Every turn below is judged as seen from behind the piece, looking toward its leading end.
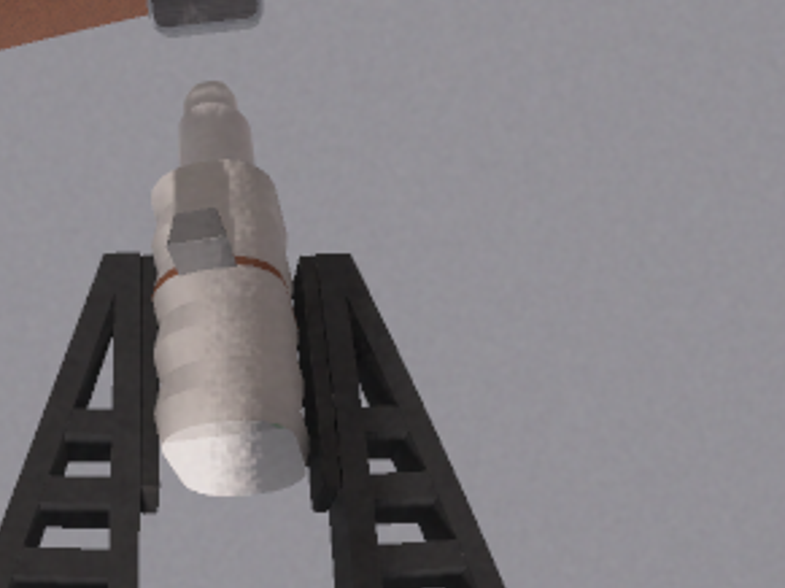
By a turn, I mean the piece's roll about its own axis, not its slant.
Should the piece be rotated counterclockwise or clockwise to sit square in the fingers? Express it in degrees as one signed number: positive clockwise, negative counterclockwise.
+16

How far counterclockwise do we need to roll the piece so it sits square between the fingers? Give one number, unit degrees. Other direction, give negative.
-16
